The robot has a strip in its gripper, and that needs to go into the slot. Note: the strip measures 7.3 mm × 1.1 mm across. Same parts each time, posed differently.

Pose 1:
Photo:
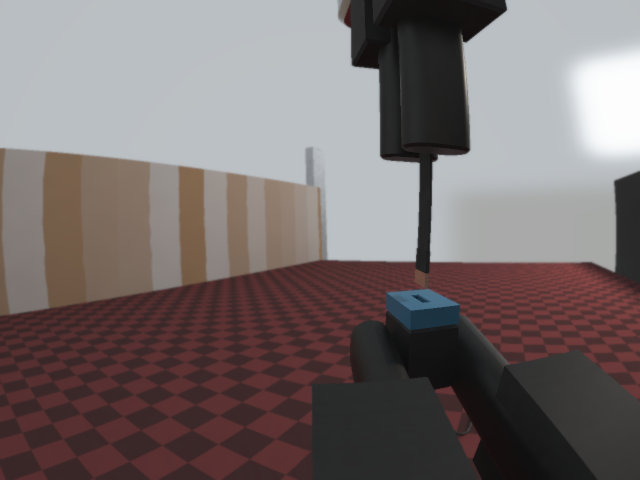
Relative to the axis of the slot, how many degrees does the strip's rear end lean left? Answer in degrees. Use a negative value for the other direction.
-3
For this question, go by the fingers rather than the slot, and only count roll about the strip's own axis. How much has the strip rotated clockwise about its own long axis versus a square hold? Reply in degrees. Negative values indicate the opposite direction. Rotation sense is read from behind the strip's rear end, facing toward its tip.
0
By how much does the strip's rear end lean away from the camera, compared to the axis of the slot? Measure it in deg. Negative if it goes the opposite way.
-1
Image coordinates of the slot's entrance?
(420, 298)

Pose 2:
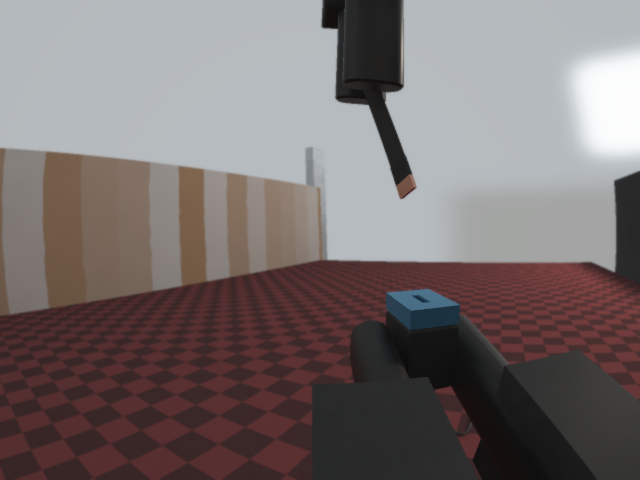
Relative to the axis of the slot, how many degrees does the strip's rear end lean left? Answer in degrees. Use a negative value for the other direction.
16
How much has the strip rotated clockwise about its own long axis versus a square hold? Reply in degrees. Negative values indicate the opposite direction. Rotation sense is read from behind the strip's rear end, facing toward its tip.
-22
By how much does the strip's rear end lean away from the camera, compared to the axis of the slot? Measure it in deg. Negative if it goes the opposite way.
16
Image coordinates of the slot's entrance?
(420, 298)

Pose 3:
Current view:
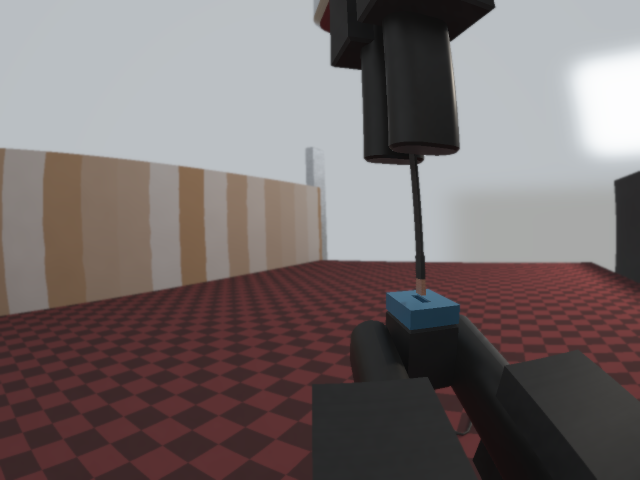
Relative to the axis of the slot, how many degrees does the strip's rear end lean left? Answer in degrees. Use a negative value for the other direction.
3
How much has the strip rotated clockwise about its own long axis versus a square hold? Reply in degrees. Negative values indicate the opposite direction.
17
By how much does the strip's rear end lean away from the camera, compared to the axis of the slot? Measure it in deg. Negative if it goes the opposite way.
7
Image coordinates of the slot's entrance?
(420, 298)

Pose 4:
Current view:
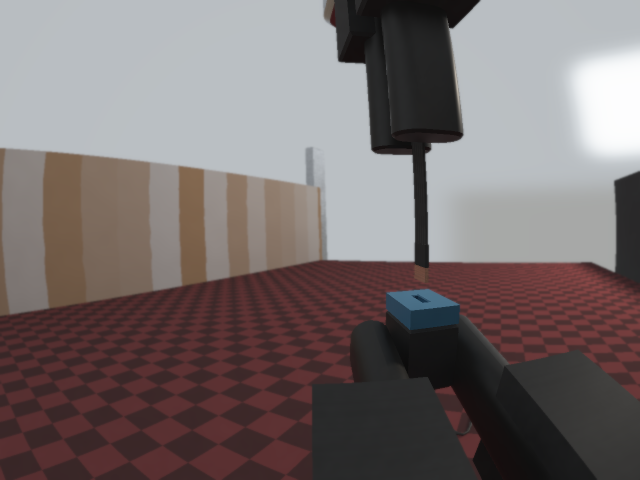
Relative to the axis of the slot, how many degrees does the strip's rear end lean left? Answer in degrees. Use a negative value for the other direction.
0
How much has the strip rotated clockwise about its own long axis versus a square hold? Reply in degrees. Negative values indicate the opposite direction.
0
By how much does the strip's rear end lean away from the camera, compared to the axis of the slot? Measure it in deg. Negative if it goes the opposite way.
0
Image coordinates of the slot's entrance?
(420, 298)

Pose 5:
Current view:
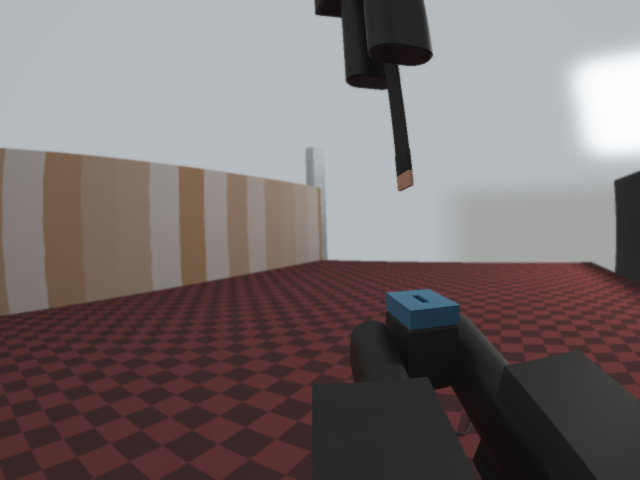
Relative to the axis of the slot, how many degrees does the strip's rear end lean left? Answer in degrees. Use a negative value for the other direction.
3
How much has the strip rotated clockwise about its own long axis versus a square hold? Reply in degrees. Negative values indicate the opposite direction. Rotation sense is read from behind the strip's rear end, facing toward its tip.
0
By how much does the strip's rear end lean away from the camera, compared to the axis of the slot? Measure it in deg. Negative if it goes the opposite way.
8
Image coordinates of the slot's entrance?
(420, 298)

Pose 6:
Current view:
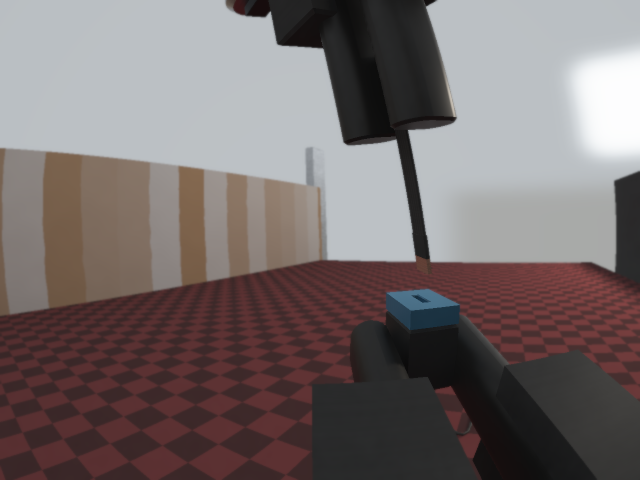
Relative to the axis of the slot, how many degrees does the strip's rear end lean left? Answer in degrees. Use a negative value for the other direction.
8
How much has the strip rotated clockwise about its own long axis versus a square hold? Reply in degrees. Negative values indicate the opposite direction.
25
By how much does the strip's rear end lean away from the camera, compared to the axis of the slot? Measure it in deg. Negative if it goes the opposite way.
-6
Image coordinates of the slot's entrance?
(420, 298)

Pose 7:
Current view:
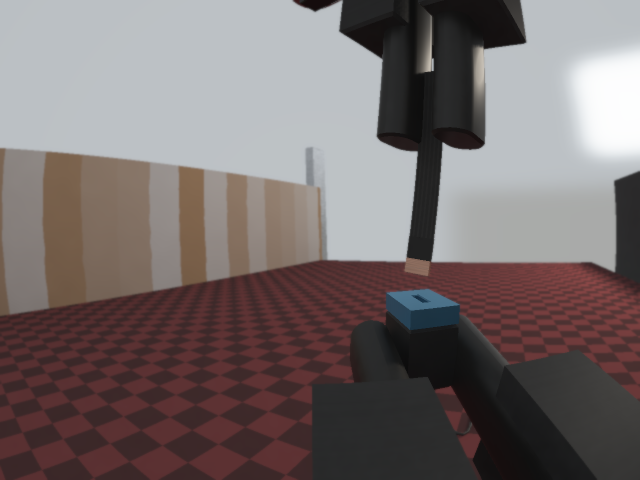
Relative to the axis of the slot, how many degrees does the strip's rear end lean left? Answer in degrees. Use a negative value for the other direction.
-8
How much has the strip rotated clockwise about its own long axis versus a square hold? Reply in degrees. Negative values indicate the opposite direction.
-5
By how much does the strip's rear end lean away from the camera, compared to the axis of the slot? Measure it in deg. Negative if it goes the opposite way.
3
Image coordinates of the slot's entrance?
(420, 298)

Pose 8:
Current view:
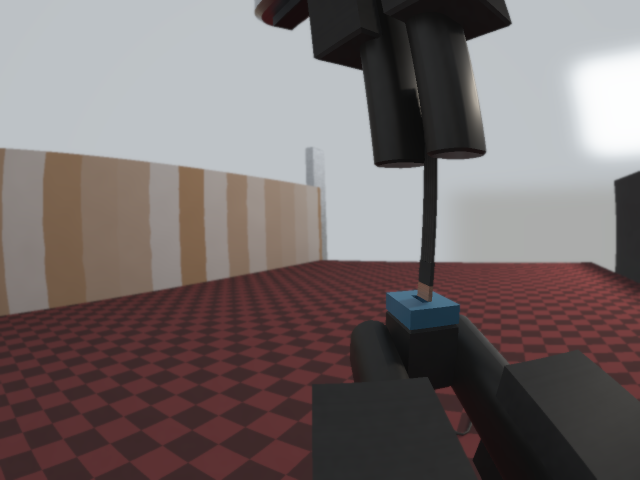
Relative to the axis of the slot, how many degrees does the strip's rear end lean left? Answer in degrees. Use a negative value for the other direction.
-3
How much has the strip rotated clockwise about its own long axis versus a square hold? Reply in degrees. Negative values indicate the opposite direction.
29
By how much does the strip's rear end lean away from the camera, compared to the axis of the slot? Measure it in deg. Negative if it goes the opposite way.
2
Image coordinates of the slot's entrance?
(420, 298)
